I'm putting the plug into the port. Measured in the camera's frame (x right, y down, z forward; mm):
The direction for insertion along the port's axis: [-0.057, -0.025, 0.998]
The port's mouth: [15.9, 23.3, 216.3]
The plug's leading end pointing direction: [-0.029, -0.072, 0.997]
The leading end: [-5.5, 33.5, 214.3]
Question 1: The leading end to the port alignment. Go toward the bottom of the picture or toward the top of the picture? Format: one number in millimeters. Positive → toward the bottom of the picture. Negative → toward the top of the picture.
-10.2
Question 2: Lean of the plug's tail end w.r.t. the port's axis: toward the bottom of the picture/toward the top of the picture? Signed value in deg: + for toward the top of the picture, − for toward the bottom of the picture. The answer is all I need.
-2.7
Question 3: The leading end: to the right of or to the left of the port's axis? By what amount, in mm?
Left, 21.5 mm
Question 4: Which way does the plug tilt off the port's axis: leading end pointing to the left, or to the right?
Right
